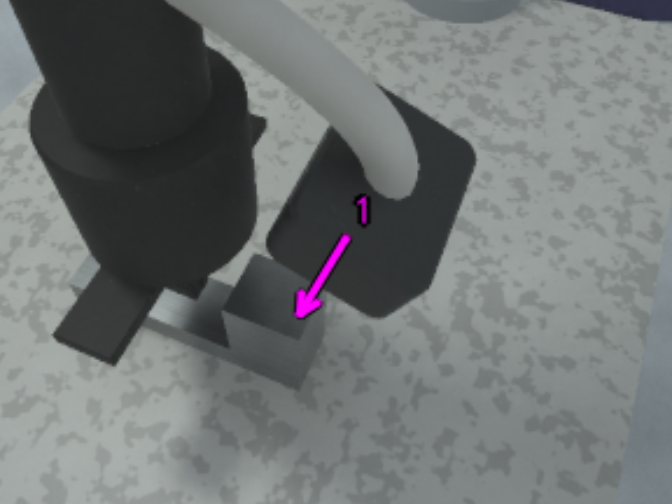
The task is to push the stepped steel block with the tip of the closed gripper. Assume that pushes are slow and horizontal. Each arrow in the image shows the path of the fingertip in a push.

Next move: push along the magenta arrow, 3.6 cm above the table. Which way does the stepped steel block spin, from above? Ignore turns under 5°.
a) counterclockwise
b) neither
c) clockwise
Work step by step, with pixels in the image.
The push goes from (346, 237) to (299, 313).
In the image, it goes mostly down.
The center of mass is at (224, 312). Projected to the push's height, it's at (220, 292).
The push's line passes right of the center of mass.
Pushing down, right of the center of mass, turns it clockwise.
Answer: c
